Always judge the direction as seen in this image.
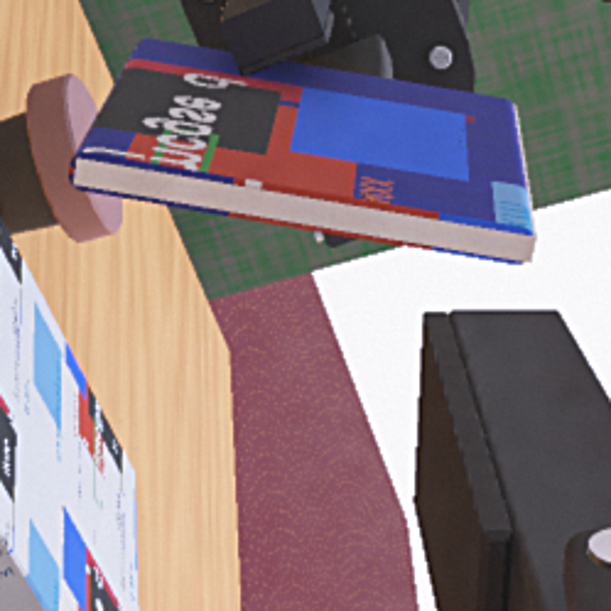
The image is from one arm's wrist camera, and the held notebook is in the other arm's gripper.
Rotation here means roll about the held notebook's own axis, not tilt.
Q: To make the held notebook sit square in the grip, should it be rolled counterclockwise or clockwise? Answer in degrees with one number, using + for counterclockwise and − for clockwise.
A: 32
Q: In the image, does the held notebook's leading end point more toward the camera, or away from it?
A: Toward
